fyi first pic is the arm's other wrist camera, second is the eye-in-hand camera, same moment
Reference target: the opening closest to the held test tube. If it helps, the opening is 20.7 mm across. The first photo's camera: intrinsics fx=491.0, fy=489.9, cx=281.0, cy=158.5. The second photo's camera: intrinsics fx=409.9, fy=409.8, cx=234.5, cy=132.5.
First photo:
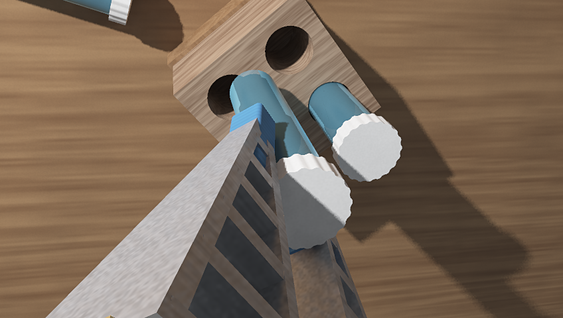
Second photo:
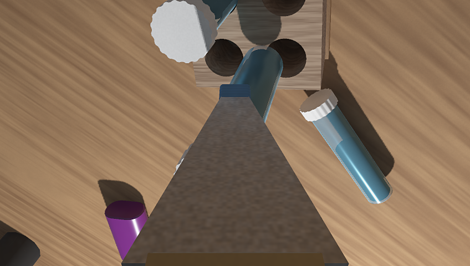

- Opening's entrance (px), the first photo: (231, 97)
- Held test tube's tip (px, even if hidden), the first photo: (253, 92)
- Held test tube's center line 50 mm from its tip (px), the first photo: (276, 143)
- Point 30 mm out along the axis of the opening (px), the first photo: (240, 125)
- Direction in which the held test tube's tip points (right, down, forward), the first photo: [-0.20, -0.45, 0.87]
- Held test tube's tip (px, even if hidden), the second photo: (263, 63)
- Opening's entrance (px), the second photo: (285, 58)
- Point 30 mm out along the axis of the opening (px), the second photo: (276, 86)
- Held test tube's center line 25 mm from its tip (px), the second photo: (253, 87)
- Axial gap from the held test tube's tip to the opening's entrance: 8.5 mm
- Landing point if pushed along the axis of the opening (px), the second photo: (266, 56)
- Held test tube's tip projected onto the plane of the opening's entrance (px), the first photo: (250, 85)

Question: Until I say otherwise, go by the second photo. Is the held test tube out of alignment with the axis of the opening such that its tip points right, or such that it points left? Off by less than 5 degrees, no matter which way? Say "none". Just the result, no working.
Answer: none

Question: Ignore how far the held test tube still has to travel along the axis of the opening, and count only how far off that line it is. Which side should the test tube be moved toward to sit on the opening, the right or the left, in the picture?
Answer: right

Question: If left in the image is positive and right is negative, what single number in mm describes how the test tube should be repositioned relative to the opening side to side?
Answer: -9.1 mm
